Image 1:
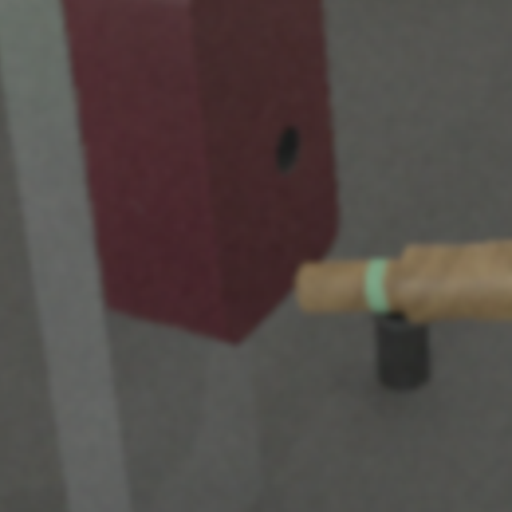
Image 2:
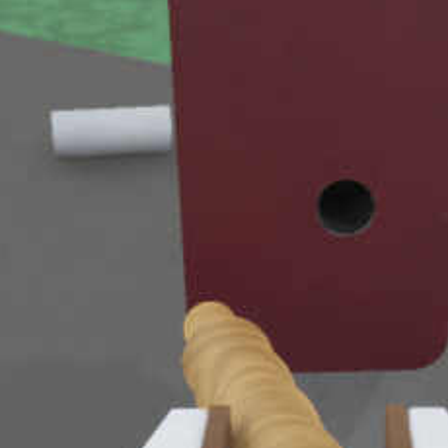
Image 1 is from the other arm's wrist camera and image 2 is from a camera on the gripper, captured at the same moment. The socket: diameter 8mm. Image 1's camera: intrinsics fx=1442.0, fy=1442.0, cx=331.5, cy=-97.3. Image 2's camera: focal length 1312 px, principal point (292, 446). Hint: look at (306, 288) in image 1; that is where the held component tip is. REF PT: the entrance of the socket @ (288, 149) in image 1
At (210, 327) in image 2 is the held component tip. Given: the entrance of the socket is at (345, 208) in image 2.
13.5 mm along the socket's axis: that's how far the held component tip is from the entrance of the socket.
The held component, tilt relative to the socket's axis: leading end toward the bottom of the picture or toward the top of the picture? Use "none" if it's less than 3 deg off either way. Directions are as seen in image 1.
down
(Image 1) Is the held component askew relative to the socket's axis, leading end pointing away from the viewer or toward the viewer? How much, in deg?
toward, 2 deg
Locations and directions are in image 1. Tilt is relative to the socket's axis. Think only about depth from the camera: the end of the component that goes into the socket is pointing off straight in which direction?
Toward the camera
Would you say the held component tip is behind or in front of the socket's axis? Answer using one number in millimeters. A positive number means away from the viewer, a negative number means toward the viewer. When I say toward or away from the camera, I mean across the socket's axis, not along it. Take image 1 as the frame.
-9.3
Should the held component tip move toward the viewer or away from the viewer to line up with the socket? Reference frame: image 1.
away
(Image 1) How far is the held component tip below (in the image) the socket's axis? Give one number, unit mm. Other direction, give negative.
20.9
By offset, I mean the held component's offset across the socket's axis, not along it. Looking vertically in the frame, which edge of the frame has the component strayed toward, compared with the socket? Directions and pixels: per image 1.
The bottom edge
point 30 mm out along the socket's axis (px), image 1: (450, 181)
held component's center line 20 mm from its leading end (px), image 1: (427, 284)
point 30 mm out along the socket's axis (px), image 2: (359, 289)
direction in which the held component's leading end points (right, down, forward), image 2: [-0.18, -0.32, 0.93]
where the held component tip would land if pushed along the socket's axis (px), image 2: (213, 289)
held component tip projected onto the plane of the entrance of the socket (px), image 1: (233, 270)
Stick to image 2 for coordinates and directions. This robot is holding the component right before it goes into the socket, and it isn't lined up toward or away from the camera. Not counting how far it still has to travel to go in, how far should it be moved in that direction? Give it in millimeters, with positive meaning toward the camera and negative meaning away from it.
+11.9 mm
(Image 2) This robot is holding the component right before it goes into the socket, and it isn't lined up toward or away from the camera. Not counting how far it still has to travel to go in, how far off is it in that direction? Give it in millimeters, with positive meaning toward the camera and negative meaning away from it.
-11.9 mm
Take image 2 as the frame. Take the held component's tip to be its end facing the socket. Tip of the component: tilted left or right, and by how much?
Left by 10°
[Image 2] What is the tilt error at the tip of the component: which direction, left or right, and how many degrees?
Left, 10°
